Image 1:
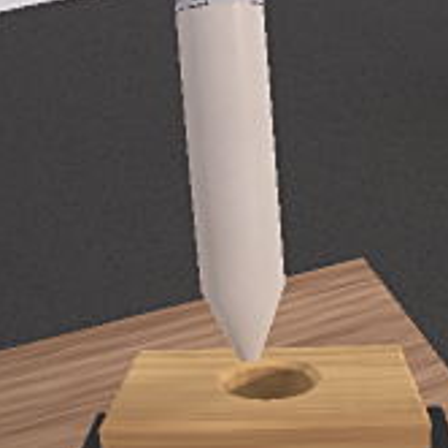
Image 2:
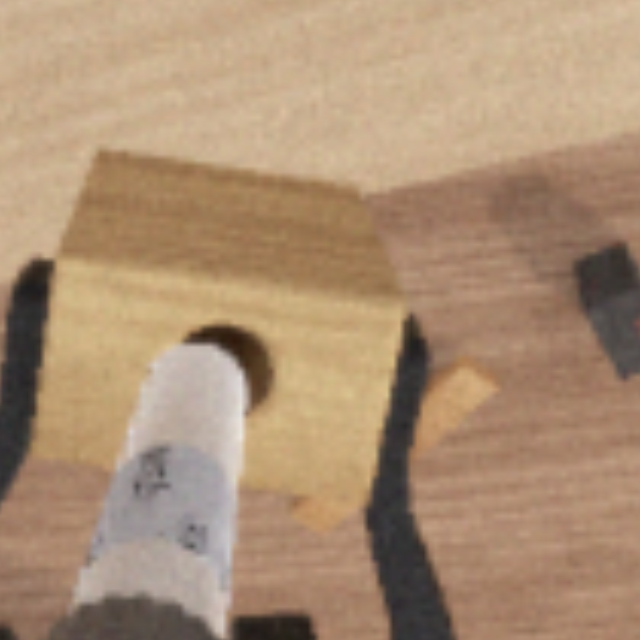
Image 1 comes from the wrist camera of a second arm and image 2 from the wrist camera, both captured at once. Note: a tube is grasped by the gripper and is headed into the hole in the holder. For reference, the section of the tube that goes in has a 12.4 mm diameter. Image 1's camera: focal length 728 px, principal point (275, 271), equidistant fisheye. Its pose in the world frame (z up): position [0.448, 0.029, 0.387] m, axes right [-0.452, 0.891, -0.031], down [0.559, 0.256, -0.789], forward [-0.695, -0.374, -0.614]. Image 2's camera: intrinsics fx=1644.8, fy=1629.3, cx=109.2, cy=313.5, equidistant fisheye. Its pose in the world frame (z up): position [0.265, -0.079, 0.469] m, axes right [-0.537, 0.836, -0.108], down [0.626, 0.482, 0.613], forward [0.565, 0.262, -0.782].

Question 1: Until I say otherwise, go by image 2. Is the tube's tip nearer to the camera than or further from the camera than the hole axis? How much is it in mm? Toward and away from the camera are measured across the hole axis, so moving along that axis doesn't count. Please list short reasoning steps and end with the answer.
Image 2: tip at (199, 368), hole at (220, 376)
Image 1: tip at (249, 358), hole at (268, 377)
Let g be the gap along the axis, d the offset away from image 2's camera, and s the offset to the right in image 2
s ≈ -2.6 mm
In image 2 it looks -1.0 mm out along the axis: 0.3 g + 0.95 d + 0.02 s = -1.0
In image 1 it looks 3.0 mm out along the axis: 0.92 g - 0.4 d + 0.04 s = 3.0
Solving: g = 2.6 mm, d = -1.8 mm
Answer: nearer, 1.8 mm

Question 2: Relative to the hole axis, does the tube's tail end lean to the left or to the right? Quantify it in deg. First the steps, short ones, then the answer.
Tip at (199, 368)
50 mm back along its center line: (173, 499)
If it were straight, that would be at (195, 520)
The difference has a component of 22.3 px to the left
At about 10.26 px/mm, that's 22.3 / 10.26 = 2.2 mm
Its tail end leans asin(2.2 / 50) = 3° that way, so its tip points to the right
Answer: left, 3°

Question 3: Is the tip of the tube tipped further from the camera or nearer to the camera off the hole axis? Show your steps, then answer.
If it were straight, the tube would be seen about 17° from end-on
It's seen about 15° from end-on
Its tail end leans 17 - 15 = 2° nearer to the camera, so its tip points further from the camera
Answer: further
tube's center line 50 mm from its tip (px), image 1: (220, 21)
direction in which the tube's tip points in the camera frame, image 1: [0.08, 0.97, 0.23]
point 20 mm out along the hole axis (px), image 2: (220, 428)
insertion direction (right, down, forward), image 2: [0.06, -0.27, 0.96]
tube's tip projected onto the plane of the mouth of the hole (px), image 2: (200, 362)
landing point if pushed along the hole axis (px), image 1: (250, 374)

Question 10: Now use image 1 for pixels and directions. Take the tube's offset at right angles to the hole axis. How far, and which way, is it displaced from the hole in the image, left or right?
2.8 mm left

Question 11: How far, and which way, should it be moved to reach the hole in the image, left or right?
2.8 mm right
